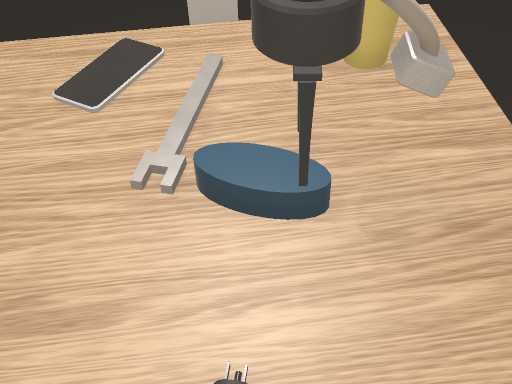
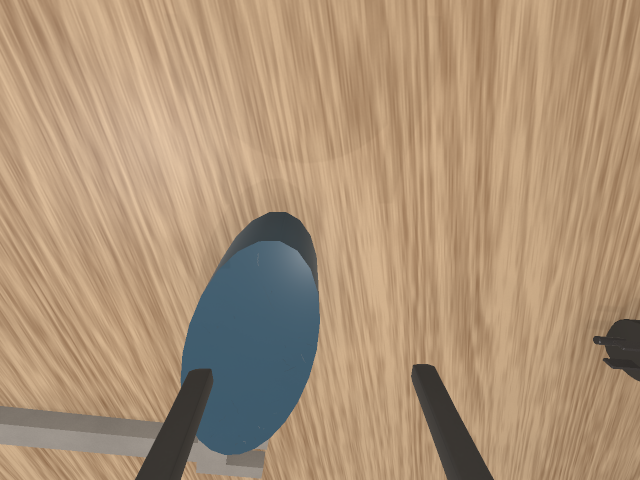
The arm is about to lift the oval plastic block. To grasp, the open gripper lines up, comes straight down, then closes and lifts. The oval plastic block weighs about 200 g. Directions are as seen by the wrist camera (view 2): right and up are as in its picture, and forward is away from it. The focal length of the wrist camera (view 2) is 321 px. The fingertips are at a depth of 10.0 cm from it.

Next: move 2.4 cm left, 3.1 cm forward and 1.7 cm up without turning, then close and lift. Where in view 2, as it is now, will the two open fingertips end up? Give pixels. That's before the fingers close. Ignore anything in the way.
(179, 302) and (332, 299)

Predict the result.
The fingers miss it, and close on air.

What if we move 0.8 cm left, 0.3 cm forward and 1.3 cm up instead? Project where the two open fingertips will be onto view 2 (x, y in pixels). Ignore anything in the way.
(192, 330) and (385, 327)

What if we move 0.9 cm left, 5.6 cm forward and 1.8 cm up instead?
(232, 289) and (359, 287)

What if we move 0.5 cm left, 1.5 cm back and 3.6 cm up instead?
(172, 261) and (407, 258)
